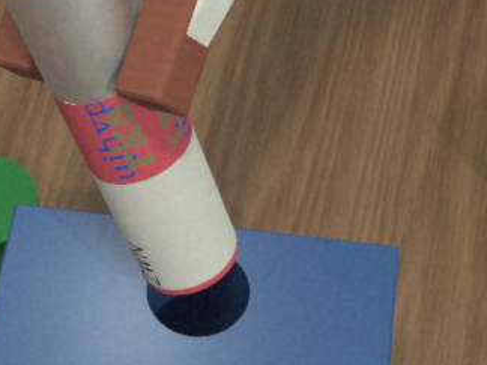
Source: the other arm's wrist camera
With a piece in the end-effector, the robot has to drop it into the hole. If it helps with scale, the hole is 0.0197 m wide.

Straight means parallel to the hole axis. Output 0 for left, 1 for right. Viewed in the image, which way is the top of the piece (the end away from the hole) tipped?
0

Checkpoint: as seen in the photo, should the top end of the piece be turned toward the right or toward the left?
right

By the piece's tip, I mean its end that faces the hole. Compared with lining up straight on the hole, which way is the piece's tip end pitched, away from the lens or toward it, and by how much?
Toward the lens, 12°

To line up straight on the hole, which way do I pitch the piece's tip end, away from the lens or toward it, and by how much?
Away from the lens, 12°

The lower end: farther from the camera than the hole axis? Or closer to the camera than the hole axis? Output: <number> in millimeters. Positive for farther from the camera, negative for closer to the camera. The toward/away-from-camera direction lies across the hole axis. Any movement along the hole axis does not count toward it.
+0.4

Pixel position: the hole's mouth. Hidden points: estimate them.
(198, 291)

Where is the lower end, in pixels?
(190, 257)

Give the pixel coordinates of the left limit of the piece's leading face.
(143, 268)

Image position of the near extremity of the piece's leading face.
(186, 295)

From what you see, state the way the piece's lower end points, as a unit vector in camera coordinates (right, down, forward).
[0.33, 0.57, 0.75]

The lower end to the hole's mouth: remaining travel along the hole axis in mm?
11.5 mm

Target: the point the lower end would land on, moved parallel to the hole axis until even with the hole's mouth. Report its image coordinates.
(190, 289)

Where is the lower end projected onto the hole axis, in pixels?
(198, 259)

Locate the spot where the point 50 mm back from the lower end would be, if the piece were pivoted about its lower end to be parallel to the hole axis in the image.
(191, 71)
